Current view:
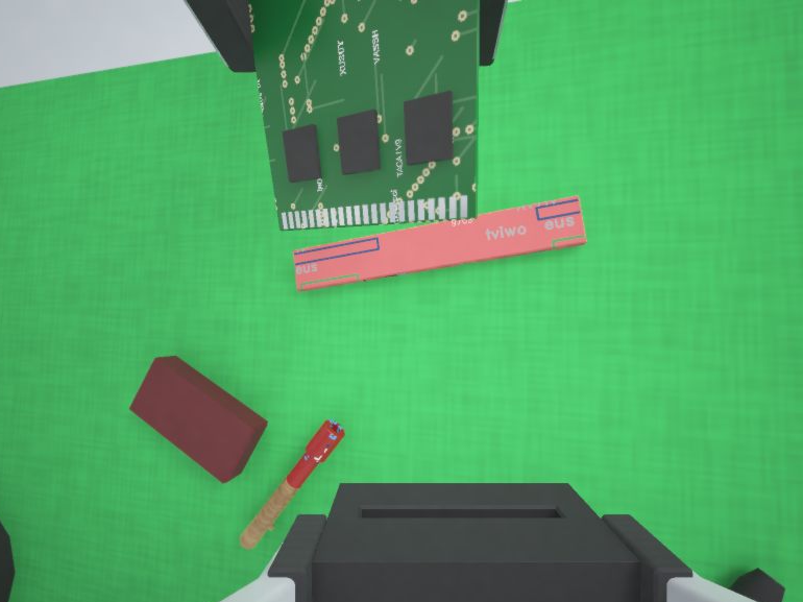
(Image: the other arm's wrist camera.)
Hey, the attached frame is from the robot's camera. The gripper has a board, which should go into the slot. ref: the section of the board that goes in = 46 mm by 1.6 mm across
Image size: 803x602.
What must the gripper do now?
Tilt the board's rear end 2 degrees right and 14 degrees to the far side, pivoting on its leading end. Turn it 26 degrees counterclockwise, as seen from its rear end. Move the board 21.2 mm right and 10.3 mm to the far side. Then slide it straight in.
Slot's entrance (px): [459, 511]
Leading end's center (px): [364, 226]
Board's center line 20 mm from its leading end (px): [355, 116]
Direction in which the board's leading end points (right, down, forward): [0.05, 0.96, 0.26]
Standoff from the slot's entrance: 65.9 mm
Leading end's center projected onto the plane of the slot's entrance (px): [365, 540]
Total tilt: 14 degrees
